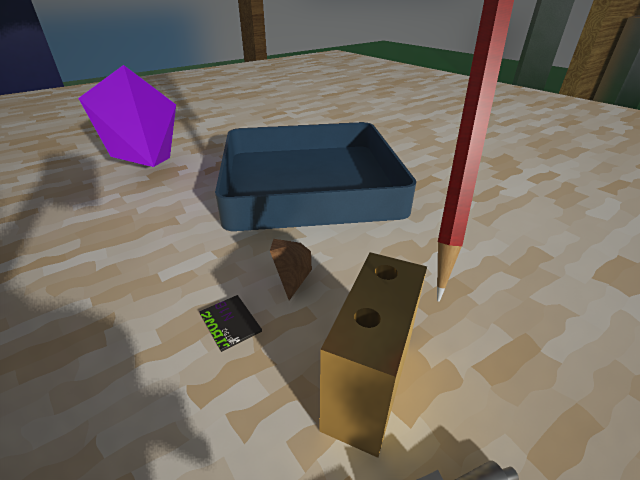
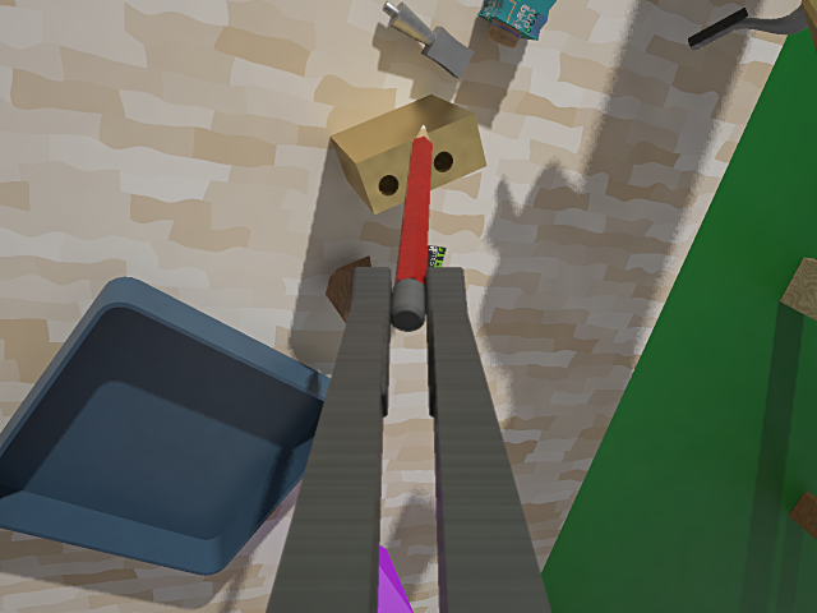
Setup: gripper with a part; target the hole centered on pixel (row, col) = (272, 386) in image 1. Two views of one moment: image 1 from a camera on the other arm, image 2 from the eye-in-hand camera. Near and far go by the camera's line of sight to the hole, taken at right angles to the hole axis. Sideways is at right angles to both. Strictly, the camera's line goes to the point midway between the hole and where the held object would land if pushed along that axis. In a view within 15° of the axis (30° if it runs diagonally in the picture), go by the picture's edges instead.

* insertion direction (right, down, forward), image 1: [0.02, 0.81, 0.58]
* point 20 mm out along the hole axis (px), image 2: [402, 199]
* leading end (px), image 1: [438, 301]
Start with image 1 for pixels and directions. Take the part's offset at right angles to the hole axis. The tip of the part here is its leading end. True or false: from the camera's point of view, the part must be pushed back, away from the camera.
True
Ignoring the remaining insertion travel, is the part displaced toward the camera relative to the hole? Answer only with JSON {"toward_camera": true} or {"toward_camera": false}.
{"toward_camera": true}
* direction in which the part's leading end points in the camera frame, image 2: [0.05, -0.63, 0.78]
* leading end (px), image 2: [423, 126]
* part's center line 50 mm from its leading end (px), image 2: [418, 181]
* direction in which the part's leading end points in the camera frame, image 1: [-0.11, 0.97, 0.23]
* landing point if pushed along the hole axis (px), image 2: [415, 121]
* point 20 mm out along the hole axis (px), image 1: [392, 233]
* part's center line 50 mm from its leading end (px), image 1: [468, 152]
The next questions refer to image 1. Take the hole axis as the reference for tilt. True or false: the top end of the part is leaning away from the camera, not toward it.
True
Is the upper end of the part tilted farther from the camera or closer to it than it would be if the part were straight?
farther
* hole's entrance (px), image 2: [388, 185]
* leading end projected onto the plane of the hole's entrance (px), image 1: [432, 321]
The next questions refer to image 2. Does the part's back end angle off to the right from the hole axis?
no
